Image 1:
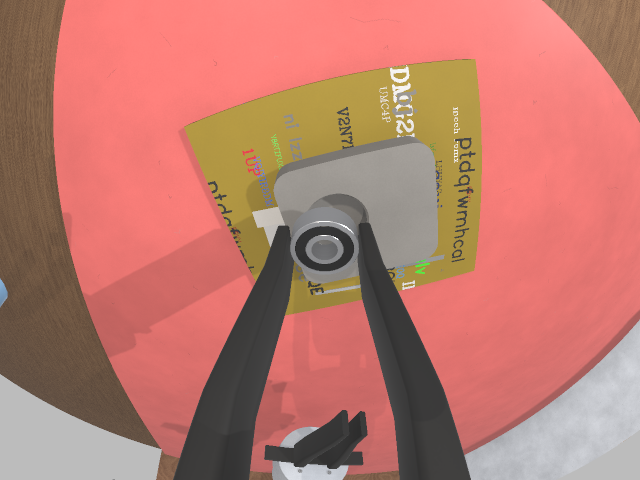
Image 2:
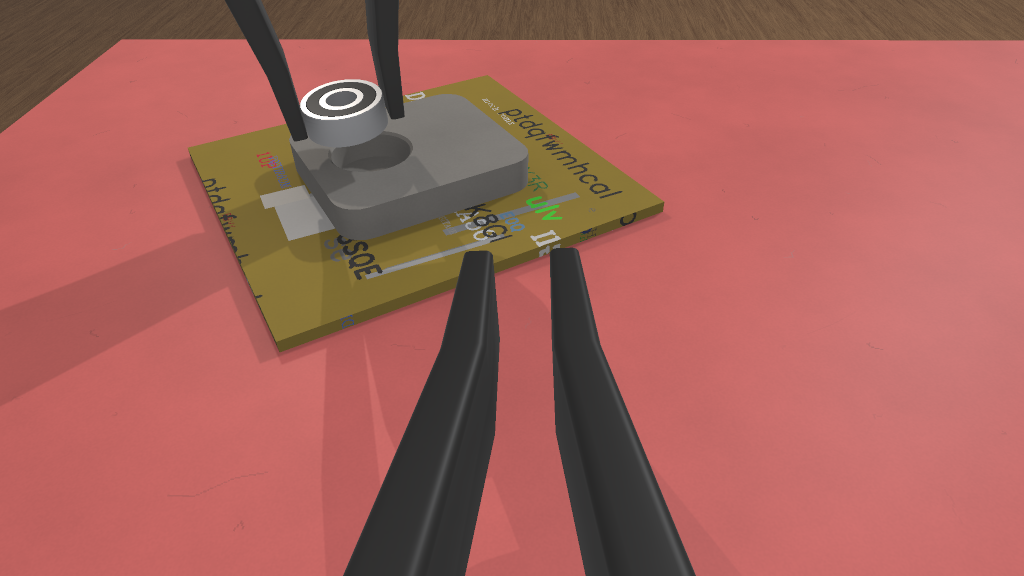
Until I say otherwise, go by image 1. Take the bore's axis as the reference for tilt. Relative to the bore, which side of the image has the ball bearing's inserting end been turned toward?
Right
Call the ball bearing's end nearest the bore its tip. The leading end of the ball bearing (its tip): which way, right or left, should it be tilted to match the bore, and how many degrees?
Left, 4°
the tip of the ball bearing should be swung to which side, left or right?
left
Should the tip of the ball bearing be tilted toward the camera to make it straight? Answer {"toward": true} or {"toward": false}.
{"toward": false}
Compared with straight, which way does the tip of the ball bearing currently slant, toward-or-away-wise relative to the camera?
Toward the camera
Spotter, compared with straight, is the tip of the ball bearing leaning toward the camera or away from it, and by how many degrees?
Toward the camera, 3°
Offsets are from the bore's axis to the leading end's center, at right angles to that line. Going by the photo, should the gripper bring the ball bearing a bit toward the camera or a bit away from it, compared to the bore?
A bit away from the camera, 1.7 mm.
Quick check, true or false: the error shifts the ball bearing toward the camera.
True
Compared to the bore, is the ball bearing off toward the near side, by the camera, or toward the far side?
Toward the near side, 1.7 mm.
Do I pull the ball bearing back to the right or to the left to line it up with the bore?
right
